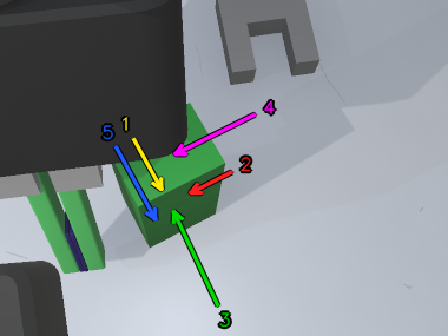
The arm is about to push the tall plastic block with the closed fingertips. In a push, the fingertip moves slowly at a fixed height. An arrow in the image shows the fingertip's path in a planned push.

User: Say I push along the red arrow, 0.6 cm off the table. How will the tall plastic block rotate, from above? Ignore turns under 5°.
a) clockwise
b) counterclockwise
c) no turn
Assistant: c
